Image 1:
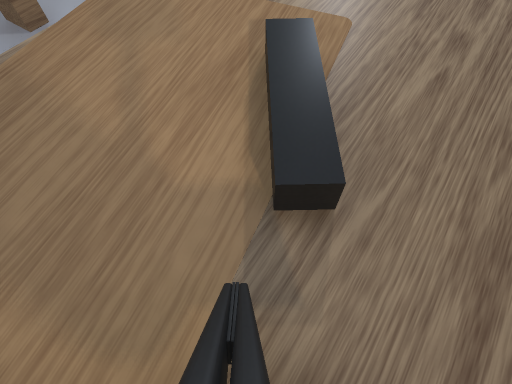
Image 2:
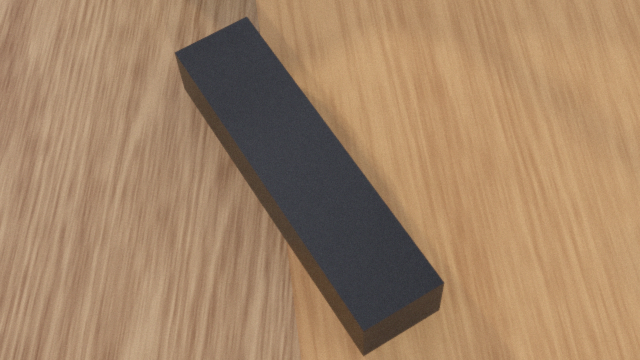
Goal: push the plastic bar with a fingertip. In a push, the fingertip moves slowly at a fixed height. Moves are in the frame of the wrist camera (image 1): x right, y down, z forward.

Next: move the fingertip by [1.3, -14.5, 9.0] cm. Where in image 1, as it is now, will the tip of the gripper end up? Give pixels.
[262, 50]

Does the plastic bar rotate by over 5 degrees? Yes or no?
No
